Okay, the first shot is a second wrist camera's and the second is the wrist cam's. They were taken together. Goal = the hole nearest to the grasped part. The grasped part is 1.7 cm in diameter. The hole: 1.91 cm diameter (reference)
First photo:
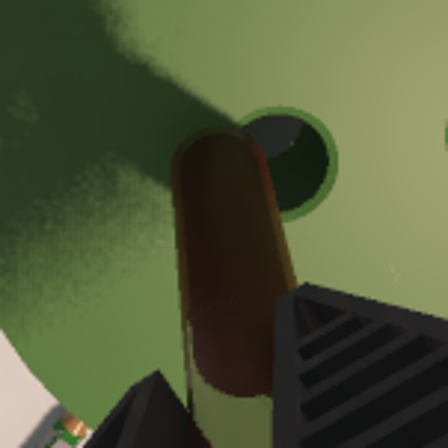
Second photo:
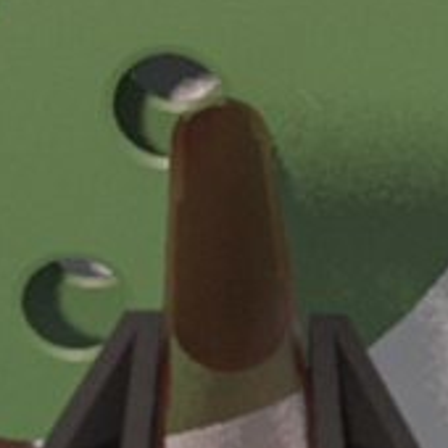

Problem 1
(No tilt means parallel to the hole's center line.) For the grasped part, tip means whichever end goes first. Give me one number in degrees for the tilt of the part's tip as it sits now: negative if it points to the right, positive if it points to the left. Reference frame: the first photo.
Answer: -2°
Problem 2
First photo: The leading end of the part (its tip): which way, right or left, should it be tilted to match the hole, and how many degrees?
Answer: Left, 2°
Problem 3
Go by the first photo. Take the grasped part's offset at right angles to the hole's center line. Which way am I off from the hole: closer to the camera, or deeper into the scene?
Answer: Closer to the camera.
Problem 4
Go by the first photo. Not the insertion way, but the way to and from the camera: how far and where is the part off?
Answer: 3.2 mm too close to the camera
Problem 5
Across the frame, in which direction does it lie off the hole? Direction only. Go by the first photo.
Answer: left
